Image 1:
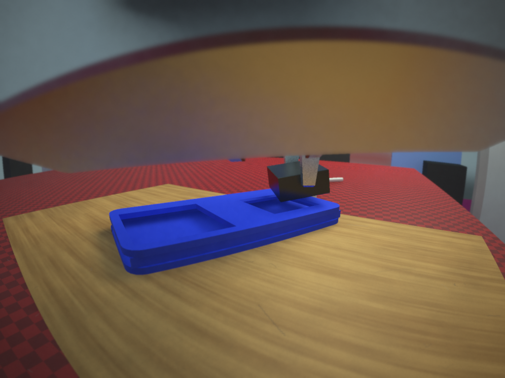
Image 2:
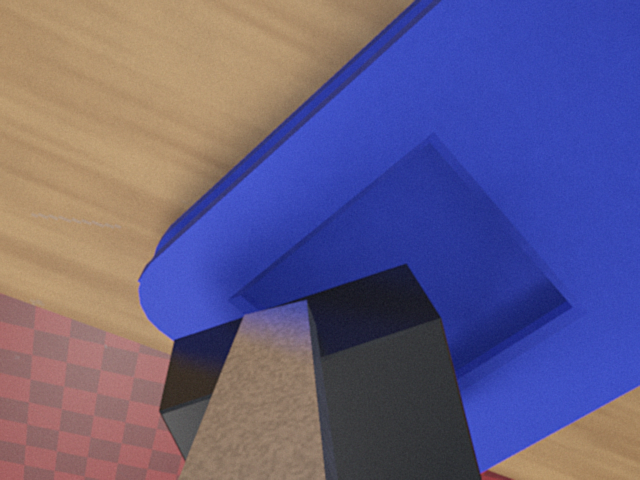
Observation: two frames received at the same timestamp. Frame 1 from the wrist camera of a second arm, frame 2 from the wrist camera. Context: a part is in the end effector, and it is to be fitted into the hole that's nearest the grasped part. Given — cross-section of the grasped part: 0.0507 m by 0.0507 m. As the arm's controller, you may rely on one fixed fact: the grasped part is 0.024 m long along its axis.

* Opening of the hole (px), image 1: (278, 202)
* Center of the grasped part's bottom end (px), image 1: (297, 189)
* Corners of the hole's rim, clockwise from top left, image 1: (241, 200), (281, 193), (317, 204), (275, 213)
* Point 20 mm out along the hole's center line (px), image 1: (279, 182)
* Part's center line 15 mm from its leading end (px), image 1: (296, 176)
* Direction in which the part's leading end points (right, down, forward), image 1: [0.13, 0.94, 0.31]
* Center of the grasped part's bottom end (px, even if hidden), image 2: (325, 394)
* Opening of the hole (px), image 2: (409, 306)
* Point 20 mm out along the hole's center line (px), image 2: (422, 367)
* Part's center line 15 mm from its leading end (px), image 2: (334, 440)
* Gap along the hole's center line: 10 mm
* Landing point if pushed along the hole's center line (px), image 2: (324, 364)
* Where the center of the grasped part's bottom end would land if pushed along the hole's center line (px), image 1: (297, 198)

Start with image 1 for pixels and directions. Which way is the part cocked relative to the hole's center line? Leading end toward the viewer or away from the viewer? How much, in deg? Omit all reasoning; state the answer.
8 deg away

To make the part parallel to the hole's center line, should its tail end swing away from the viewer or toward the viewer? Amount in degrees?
8 deg away

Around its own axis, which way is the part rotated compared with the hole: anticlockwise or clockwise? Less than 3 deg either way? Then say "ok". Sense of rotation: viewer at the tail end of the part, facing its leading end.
Clockwise

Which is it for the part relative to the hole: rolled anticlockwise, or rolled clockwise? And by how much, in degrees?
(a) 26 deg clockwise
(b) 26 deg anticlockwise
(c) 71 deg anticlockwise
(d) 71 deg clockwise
a

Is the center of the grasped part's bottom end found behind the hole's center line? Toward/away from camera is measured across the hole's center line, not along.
Yes

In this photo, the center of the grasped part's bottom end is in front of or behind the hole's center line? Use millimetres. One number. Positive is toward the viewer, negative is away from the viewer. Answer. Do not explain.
-17

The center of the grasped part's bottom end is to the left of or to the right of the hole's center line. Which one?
Right

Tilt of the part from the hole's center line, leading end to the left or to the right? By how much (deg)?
7 deg right

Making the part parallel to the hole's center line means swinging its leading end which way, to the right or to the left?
Left

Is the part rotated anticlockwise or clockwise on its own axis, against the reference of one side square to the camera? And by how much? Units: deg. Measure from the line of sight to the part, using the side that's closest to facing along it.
16 deg anticlockwise
